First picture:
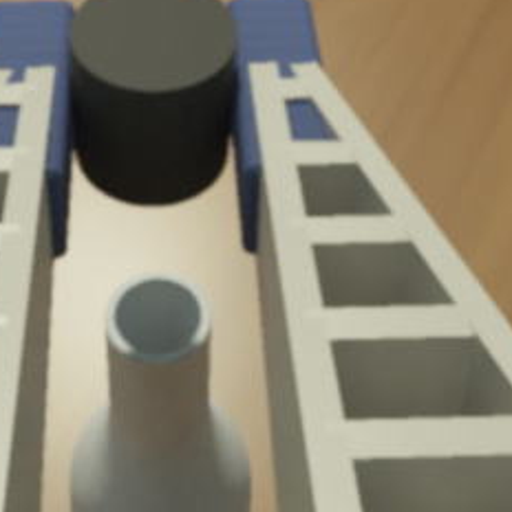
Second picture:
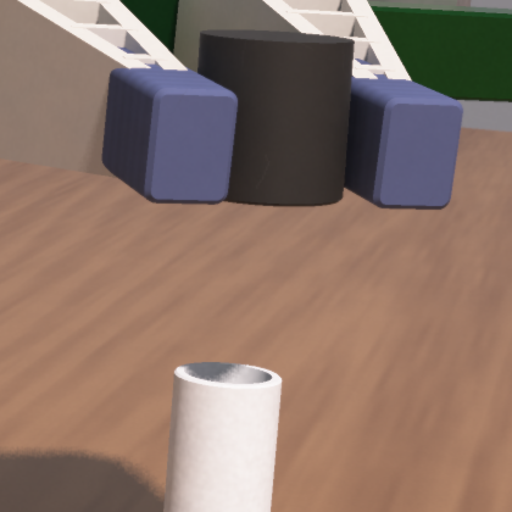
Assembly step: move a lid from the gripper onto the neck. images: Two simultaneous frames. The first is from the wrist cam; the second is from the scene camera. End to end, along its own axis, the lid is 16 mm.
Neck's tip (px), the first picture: (157, 315)
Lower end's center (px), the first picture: (152, 148)
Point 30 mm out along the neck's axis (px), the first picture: (154, 112)
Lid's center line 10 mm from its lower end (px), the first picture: (153, 74)
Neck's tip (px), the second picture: (228, 373)
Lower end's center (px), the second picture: (266, 195)
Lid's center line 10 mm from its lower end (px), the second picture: (273, 93)
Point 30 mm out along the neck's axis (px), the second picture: (252, 79)
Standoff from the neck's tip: 19 mm
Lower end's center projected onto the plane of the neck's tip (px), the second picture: (250, 386)
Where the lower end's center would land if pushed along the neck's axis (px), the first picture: (154, 271)
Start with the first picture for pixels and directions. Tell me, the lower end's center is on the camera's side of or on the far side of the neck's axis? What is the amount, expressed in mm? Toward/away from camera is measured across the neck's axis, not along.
5 mm to the far side
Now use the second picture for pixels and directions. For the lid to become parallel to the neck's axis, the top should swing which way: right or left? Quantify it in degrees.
1° right
